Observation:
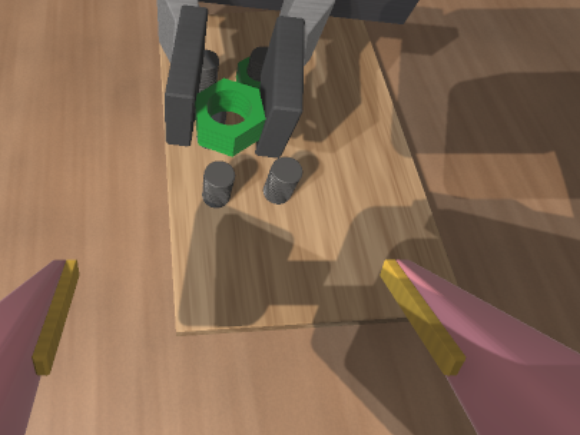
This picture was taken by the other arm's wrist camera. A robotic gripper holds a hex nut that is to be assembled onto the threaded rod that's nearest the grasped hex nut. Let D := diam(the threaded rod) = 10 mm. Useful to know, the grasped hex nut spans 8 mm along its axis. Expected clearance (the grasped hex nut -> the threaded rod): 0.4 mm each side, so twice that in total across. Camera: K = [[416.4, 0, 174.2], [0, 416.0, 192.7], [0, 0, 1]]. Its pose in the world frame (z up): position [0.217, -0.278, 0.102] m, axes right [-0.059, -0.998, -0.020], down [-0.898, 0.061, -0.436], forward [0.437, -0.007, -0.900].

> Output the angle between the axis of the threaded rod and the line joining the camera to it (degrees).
28.9
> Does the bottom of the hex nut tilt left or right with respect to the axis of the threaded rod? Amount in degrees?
2.0° right
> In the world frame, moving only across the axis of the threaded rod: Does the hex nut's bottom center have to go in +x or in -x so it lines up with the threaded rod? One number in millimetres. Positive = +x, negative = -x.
-0.2
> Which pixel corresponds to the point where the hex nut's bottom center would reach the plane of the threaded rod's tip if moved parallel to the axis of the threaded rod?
(219, 173)
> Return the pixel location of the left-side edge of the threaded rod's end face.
(204, 171)
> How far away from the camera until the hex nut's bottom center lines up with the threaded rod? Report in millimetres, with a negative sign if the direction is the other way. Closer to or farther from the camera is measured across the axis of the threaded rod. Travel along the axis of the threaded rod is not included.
-0.2
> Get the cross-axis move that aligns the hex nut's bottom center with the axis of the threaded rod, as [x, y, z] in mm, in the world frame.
[-0.2, 0.1, 0.0]
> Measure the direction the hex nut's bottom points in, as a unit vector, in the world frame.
[-0.03, -0.03, -1.00]
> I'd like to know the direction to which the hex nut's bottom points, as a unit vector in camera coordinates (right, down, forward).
[0.05, 0.46, 0.89]
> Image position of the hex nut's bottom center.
(227, 127)
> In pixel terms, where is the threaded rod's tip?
(219, 173)
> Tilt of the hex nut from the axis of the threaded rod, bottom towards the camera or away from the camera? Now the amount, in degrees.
1.2° towards
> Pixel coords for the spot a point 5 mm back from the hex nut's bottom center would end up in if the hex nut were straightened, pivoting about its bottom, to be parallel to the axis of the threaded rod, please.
(228, 116)
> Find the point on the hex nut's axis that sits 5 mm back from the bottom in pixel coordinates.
(228, 115)
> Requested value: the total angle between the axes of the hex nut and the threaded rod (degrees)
2.3
